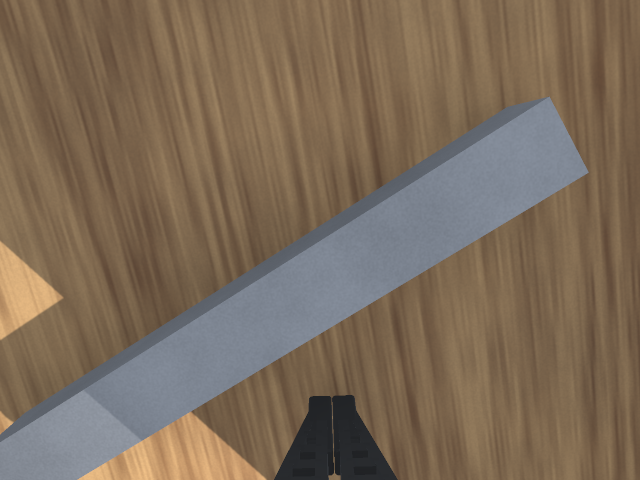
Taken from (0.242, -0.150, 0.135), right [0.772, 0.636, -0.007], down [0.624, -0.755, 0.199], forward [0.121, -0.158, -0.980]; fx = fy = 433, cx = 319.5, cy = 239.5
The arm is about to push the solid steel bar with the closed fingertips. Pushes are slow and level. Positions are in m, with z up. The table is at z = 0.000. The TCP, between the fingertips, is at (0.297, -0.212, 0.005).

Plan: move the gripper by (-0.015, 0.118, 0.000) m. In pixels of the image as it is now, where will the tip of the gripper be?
(557, 88)

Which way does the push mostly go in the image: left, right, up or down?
up

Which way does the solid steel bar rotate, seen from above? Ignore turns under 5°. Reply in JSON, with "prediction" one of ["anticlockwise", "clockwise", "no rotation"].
{"prediction": "anticlockwise"}

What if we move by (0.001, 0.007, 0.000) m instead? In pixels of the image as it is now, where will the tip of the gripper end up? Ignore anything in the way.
(348, 393)
